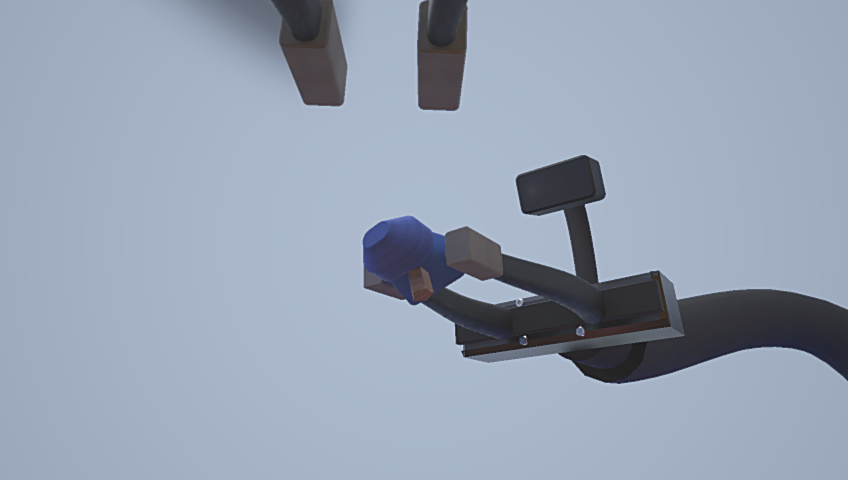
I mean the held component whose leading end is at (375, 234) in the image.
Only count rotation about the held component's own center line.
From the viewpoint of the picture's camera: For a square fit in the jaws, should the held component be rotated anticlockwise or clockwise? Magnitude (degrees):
19° clockwise
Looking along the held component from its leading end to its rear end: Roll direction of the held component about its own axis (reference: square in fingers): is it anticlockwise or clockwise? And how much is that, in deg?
19° anticlockwise
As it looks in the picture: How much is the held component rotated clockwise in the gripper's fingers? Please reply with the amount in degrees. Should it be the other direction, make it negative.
-19
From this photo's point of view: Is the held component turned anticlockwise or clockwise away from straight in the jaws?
Anticlockwise
